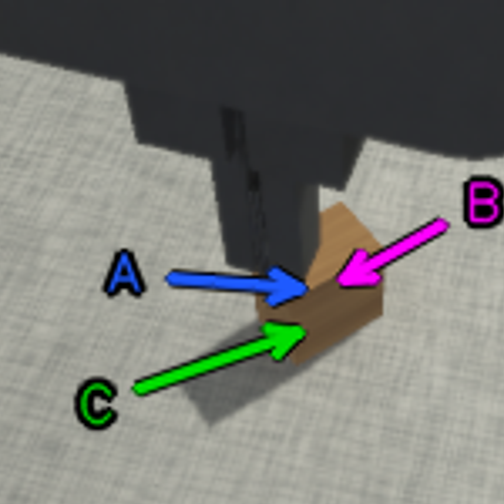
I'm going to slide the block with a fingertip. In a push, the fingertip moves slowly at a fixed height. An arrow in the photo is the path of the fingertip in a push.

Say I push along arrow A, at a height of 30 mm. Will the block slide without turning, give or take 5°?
No
